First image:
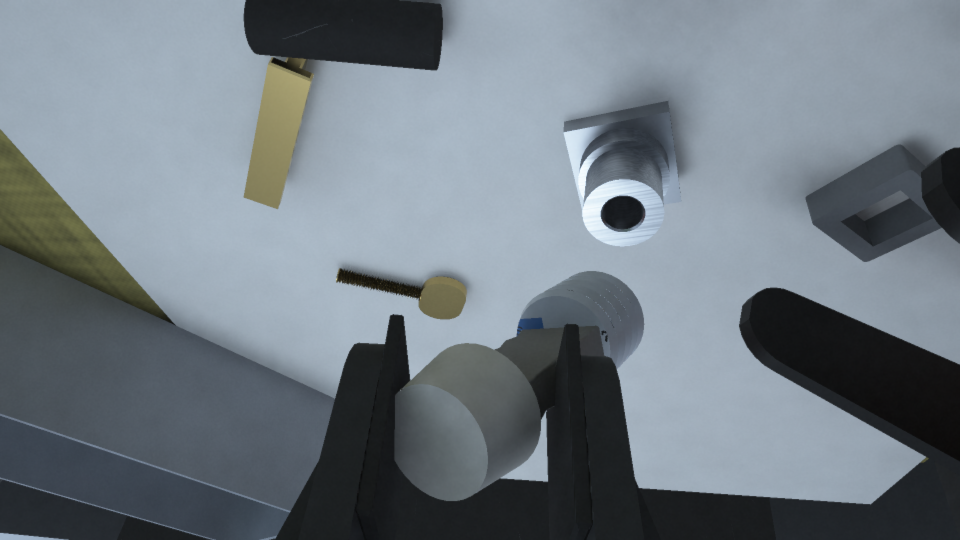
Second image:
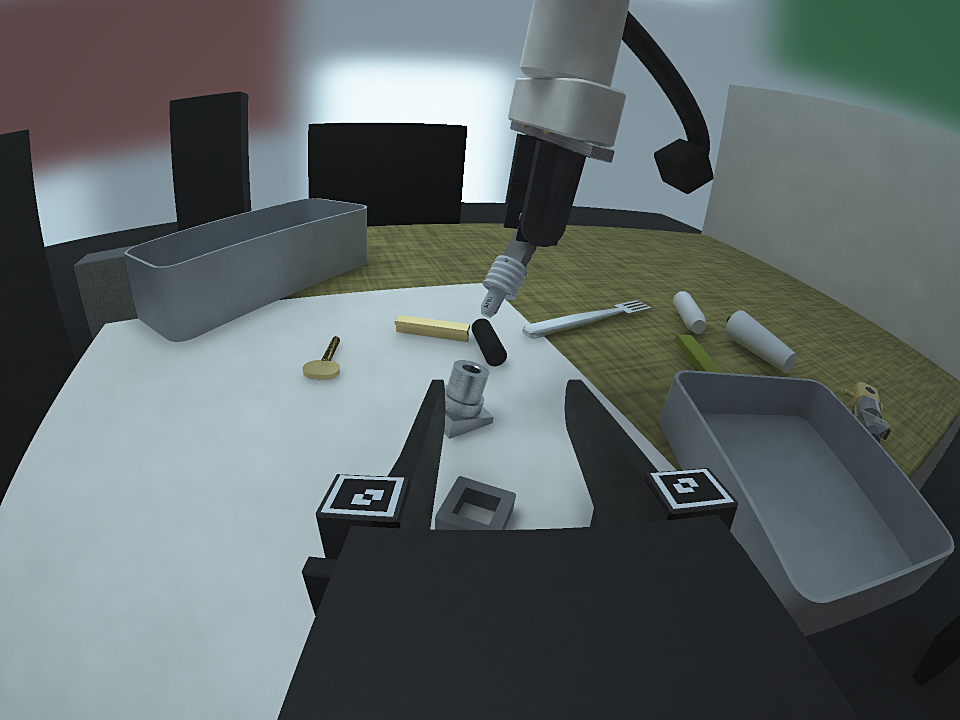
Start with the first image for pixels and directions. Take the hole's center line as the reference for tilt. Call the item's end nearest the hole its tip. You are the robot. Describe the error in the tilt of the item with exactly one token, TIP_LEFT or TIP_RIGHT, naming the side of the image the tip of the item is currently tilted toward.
TIP_RIGHT

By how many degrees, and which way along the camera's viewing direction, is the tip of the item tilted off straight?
24.9° away from the camera

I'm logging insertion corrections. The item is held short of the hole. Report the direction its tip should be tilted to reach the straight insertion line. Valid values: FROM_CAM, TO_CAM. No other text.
TO_CAM

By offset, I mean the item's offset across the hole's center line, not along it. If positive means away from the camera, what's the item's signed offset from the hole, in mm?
+1.6 mm

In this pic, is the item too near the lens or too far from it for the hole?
Too far
